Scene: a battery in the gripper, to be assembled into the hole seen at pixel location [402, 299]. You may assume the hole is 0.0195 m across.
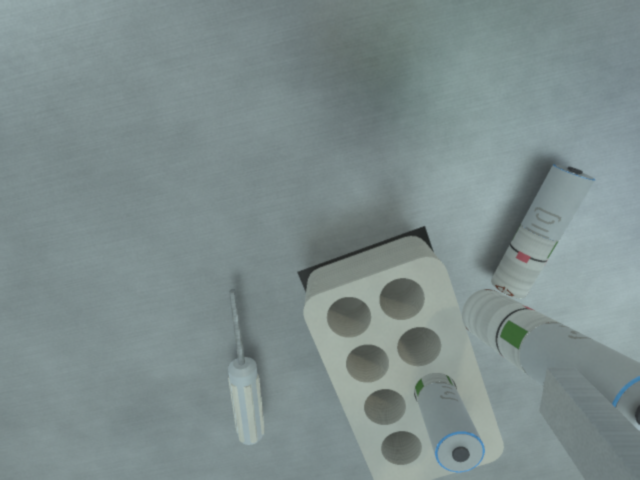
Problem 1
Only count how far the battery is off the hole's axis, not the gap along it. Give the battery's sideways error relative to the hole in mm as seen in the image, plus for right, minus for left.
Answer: +26.8 mm
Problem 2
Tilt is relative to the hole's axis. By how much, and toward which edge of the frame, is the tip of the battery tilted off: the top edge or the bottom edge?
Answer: 5° toward the bottom edge
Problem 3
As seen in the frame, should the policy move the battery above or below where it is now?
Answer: Below
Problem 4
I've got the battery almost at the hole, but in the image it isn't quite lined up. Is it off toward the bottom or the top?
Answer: top
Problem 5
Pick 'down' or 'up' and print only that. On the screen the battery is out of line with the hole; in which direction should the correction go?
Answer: down
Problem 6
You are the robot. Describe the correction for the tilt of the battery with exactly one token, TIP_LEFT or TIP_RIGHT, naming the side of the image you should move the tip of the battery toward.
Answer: TIP_RIGHT
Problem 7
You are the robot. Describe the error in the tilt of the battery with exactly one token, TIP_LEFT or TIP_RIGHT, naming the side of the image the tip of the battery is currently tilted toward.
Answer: TIP_LEFT
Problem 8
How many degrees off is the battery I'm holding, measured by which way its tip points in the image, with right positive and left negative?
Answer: -11°
